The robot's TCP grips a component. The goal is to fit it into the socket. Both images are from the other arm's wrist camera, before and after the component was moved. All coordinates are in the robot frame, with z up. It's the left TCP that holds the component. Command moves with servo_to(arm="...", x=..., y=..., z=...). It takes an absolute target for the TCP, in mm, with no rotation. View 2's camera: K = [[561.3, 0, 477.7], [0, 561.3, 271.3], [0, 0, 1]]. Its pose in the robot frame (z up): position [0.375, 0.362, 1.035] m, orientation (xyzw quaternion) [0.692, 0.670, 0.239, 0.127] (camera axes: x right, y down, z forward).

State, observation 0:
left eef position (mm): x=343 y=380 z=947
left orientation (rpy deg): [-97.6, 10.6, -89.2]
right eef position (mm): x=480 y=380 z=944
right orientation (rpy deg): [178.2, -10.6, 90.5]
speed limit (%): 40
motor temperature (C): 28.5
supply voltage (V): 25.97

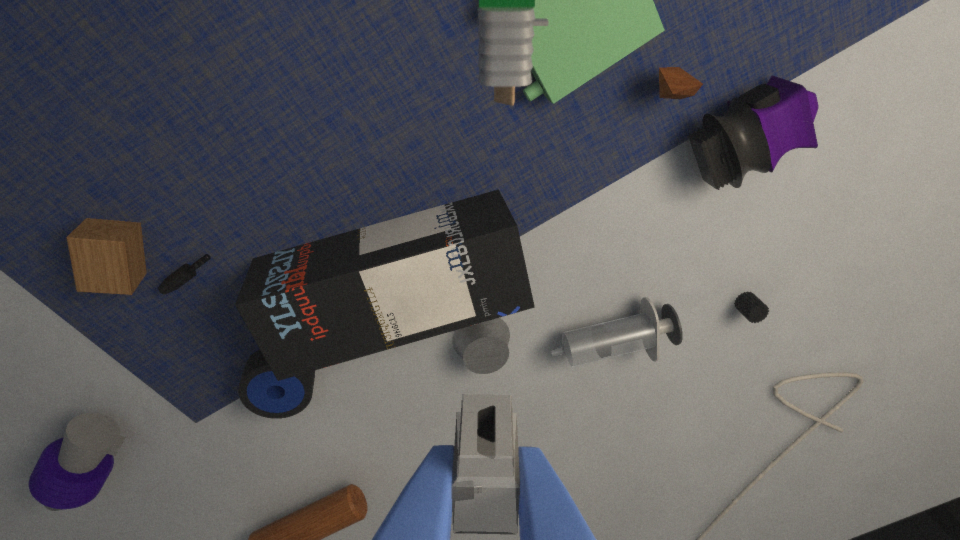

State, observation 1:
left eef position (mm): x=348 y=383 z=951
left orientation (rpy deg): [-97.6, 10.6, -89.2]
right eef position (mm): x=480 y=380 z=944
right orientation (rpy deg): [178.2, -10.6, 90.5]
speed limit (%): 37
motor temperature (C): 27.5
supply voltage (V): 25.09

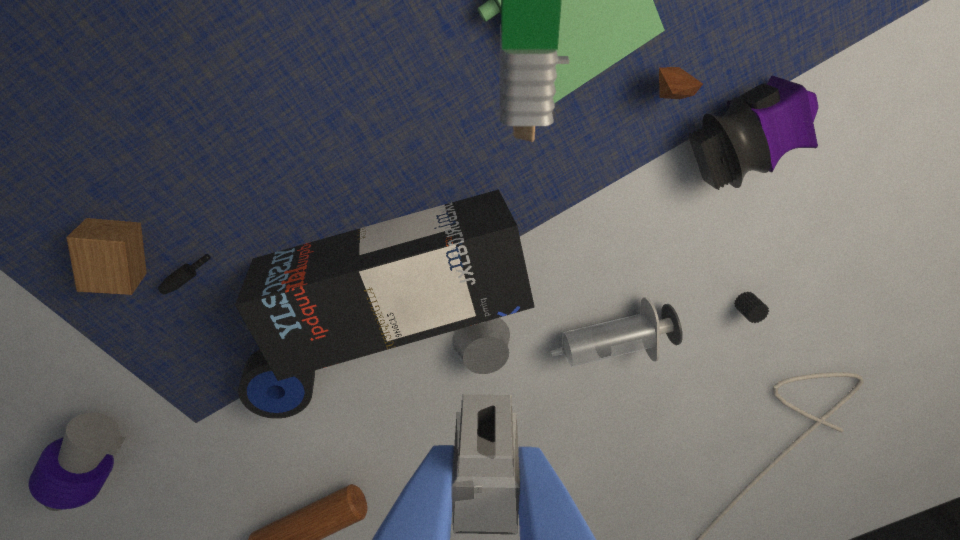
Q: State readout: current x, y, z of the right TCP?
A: x=480 y=380 z=944

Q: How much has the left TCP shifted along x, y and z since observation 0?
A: x=5 y=3 z=4

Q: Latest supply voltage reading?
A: 25.09 V
